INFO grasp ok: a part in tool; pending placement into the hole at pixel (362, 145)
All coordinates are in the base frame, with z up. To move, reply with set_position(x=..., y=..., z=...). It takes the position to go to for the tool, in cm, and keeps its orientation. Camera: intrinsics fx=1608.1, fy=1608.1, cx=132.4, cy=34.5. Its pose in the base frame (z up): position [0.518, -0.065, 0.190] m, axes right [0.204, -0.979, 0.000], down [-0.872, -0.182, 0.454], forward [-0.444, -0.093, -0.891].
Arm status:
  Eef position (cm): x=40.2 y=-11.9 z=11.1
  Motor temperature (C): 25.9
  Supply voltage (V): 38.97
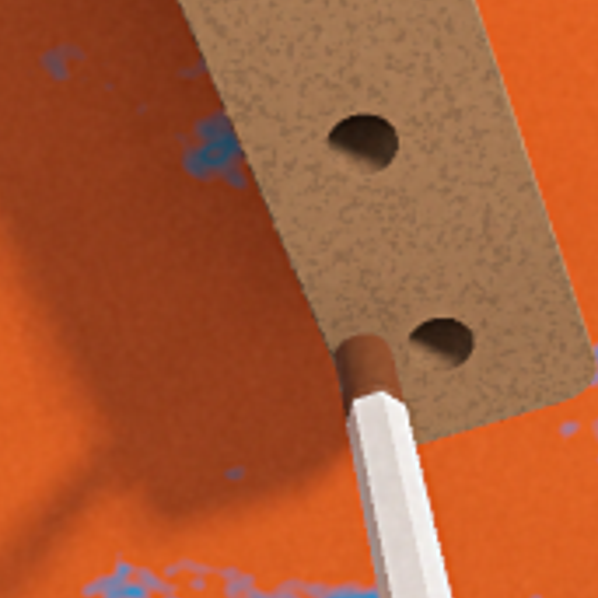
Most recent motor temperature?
25.9 C
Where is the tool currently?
x=40.2 y=-11.9 z=11.1
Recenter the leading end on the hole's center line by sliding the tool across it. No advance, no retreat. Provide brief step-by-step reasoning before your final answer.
Now at x=40.2 y=-11.9 z=11.1
Move by x=2.7 y=0.7 z=0.0
x: 40.2 + 2.7 = 42.9
y: -11.9 + 0.7 = -11.2
z: 11.1 + 0.0 = 11.1
Final answer: set_position(x=42.9, y=-11.2, z=11.1)
